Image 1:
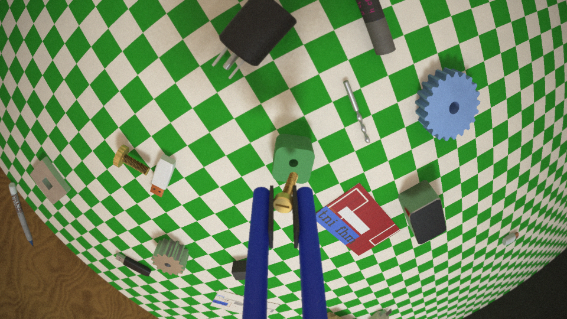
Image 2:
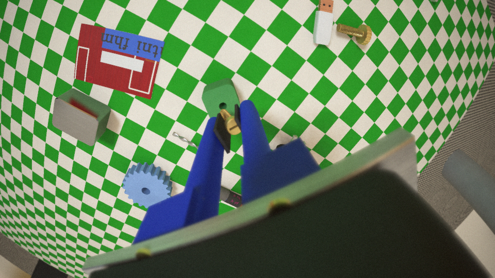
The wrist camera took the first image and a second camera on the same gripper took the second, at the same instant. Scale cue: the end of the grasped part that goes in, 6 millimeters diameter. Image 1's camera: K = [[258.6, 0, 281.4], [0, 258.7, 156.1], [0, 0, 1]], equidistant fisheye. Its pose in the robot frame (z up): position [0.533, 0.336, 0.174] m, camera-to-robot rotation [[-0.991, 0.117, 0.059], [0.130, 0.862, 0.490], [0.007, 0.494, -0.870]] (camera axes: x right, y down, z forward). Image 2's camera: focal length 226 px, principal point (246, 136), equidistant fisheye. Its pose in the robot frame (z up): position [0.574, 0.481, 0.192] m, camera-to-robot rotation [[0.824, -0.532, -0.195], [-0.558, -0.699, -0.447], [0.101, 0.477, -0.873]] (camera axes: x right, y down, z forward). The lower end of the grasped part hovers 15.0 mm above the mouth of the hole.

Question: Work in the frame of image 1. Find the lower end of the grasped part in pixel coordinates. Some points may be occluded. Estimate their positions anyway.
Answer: (293, 175)

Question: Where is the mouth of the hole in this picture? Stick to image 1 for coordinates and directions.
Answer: (293, 163)

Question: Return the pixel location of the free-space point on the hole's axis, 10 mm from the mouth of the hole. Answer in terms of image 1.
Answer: (294, 171)

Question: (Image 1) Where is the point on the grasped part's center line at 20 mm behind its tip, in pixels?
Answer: (286, 193)

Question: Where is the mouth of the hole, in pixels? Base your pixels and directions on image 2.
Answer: (222, 106)

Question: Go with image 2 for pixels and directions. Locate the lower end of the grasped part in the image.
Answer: (223, 112)

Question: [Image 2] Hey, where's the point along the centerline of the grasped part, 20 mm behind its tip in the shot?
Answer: (230, 121)

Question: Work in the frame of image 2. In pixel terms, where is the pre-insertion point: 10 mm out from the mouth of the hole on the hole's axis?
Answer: (223, 110)

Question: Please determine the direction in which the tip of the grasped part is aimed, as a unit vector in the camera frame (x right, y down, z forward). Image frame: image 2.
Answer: [-0.32, -0.37, 0.87]

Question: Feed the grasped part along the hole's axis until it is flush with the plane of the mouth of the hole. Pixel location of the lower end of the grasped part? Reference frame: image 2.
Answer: (223, 105)

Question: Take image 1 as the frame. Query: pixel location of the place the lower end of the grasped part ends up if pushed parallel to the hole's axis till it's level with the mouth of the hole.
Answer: (292, 163)

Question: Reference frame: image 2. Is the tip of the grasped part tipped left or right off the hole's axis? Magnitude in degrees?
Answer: 12.8° left

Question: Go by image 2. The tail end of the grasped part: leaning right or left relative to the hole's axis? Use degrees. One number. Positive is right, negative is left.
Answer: 12.8

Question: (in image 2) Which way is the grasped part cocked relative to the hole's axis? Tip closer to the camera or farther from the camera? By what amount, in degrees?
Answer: 5.6° farther

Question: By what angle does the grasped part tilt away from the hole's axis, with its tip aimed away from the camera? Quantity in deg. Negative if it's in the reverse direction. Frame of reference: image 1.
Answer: 2.5
